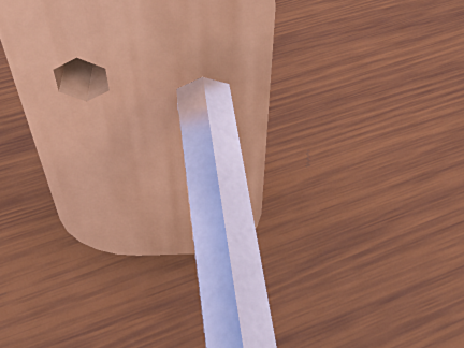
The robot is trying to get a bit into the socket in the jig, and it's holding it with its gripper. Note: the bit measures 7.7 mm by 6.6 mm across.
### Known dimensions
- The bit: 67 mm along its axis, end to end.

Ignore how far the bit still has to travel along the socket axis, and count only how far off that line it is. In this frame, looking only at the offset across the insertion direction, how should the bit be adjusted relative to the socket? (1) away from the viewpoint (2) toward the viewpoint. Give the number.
1
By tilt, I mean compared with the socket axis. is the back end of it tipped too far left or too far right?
right
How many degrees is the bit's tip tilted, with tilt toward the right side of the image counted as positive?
-7.4°
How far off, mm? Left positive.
-16 mm
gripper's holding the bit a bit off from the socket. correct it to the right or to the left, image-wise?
to the left
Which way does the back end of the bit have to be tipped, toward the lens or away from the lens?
Toward the lens
